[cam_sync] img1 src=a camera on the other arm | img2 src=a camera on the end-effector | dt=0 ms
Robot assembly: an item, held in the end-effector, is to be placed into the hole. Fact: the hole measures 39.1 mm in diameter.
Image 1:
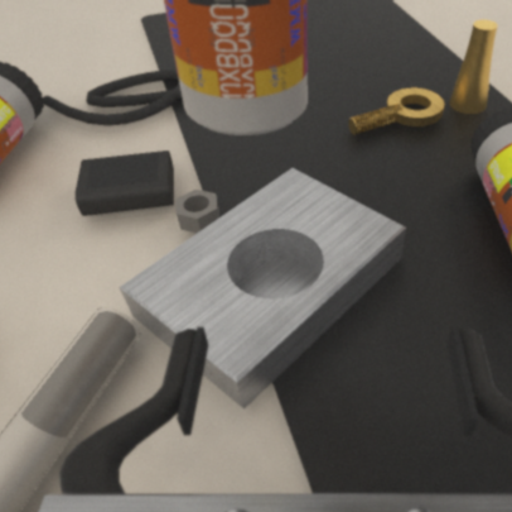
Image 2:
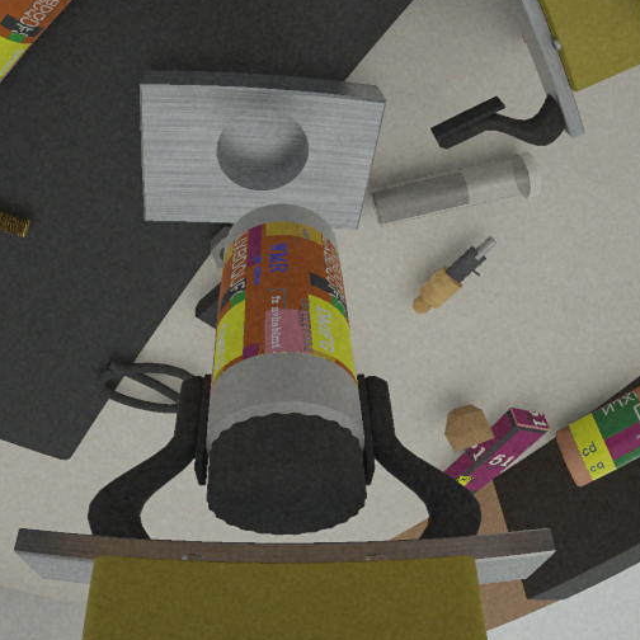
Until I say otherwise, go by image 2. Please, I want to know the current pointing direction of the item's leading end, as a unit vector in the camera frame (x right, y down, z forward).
[-0.02, -0.73, 0.68]
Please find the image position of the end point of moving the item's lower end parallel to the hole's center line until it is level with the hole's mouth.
(270, 153)
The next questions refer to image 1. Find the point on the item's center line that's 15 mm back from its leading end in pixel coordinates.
(242, 55)
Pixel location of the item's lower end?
(247, 107)
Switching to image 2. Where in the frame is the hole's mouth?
(262, 151)
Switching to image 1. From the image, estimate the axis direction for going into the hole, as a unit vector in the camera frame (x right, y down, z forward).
[0.00, 0.64, 0.77]
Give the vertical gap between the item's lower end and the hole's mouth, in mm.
68.3
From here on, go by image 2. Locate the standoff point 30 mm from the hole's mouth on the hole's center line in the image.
(265, 186)
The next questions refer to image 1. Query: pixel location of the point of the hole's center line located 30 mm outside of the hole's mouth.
(268, 203)
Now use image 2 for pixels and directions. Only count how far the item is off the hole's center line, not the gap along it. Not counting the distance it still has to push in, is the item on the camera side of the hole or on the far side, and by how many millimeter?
On the far side, 1.3 mm.
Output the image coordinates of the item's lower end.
(281, 247)
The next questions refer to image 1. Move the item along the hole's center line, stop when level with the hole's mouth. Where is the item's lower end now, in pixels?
(268, 265)
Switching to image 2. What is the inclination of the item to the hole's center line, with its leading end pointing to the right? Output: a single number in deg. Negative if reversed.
+3
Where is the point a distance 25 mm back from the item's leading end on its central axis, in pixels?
(282, 299)
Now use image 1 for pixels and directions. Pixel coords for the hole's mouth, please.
(275, 261)
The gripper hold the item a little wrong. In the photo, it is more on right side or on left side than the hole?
Left side
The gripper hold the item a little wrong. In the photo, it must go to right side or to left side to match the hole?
Right side
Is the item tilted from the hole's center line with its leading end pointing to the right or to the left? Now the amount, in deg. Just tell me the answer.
2° left
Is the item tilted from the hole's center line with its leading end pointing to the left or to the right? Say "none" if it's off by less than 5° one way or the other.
none
